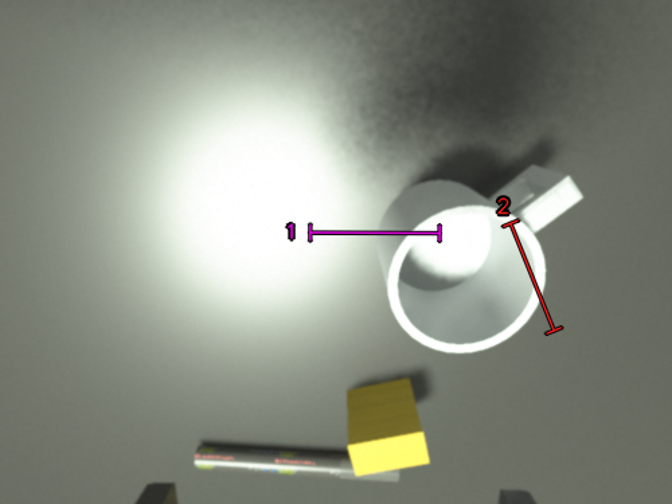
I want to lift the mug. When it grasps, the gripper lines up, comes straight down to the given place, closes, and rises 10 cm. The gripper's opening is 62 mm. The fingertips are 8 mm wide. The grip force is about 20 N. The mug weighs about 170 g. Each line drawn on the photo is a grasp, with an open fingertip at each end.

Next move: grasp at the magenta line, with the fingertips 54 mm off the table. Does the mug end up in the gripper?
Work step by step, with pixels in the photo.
Open fingertips: [310, 232] and [439, 233]
Way in: clear.
The fingers overlap it by 25 mm from their tips.
Width at the pads: 6 mm
Once gripped, the pads press on it head-on.
Weight: about 170 g
Center of mass: [456, 248], 35 mm horizontally from the middle of where it's gripped
The pads can hold that.
Answer: Yes
